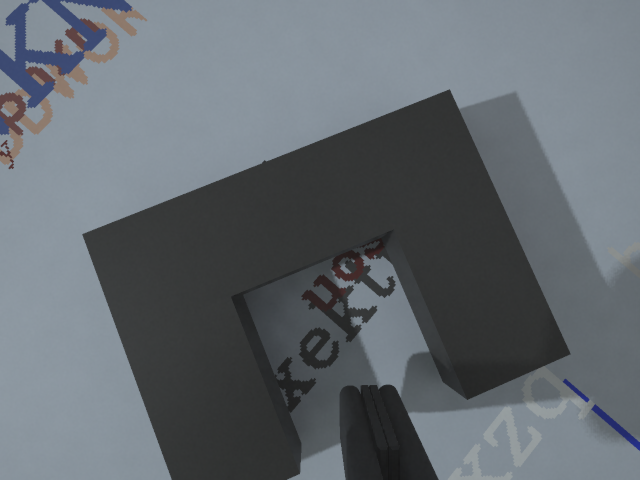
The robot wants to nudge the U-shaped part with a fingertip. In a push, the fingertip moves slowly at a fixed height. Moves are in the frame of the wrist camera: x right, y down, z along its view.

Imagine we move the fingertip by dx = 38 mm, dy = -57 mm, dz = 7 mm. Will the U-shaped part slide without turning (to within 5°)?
No

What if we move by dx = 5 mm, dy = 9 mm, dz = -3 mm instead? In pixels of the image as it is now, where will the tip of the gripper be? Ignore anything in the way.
(387, 454)
